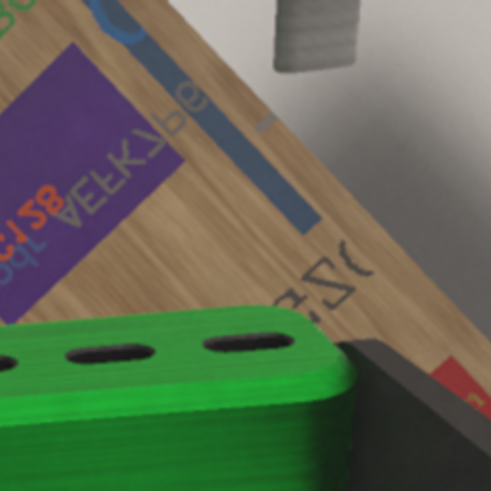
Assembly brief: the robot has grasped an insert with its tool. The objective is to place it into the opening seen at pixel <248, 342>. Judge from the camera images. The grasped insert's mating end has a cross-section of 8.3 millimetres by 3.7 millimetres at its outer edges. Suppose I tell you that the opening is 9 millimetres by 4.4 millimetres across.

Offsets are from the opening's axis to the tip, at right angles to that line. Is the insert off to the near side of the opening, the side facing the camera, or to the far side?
far
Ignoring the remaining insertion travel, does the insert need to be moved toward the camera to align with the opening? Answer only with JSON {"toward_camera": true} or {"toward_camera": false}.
{"toward_camera": true}
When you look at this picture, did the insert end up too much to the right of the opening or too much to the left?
right
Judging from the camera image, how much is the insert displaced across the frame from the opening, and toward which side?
5 mm toward the right
